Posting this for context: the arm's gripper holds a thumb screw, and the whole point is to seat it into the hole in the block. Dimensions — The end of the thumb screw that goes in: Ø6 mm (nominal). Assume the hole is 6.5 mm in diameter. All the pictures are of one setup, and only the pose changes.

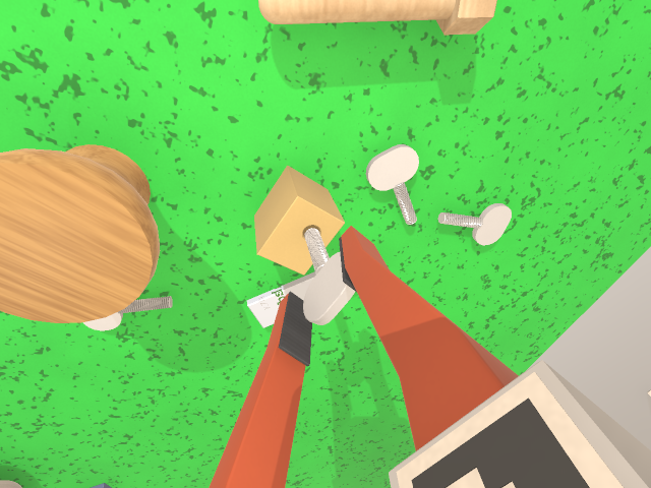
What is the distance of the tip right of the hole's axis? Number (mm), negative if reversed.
0
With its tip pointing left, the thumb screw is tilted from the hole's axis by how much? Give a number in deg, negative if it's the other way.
0
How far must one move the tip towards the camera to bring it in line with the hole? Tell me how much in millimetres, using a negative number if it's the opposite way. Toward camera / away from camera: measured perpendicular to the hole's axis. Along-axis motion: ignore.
0
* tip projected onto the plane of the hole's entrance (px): (311, 233)
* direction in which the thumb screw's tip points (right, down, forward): [-0.21, -0.53, 0.82]
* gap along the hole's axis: 1 mm

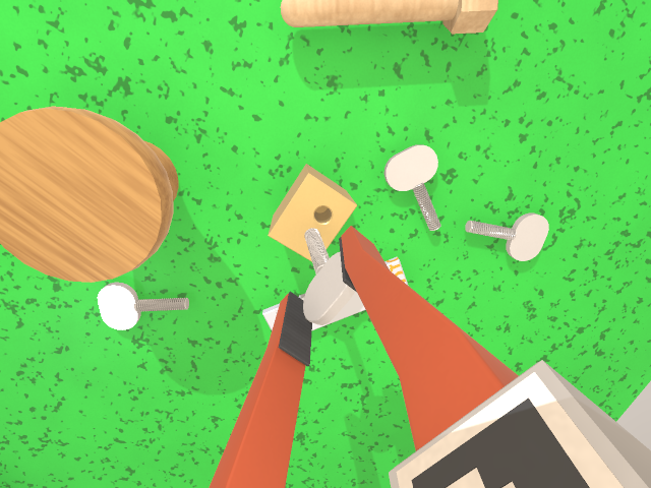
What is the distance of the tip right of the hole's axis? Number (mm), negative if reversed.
-6
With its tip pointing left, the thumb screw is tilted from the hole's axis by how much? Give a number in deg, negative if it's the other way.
5
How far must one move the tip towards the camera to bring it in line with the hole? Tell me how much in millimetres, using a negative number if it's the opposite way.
6
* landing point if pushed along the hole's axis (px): (311, 233)
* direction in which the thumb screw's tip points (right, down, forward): [-0.21, -0.53, 0.82]
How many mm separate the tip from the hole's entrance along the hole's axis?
Hard to tell when looking along the axis: probably 0 to 5 mm. A side view would help.

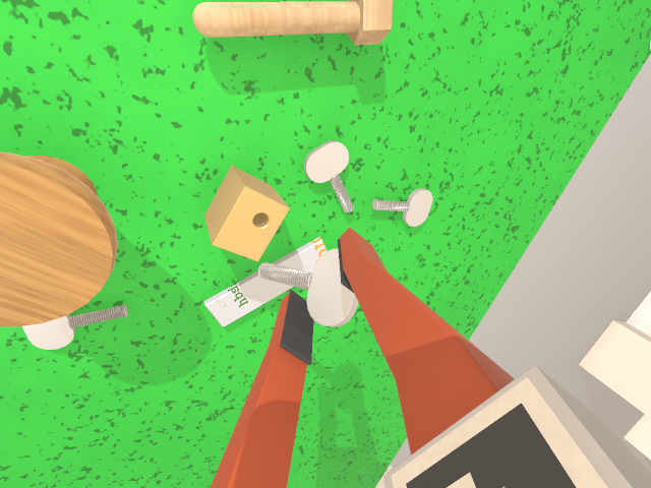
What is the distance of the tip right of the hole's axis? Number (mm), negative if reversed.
-8
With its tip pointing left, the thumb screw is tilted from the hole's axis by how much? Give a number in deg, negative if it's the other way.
33
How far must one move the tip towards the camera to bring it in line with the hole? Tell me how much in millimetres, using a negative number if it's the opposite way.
5
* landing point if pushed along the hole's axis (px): (249, 239)
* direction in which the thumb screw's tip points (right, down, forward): [-0.80, -0.12, 0.59]
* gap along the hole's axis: 26 mm
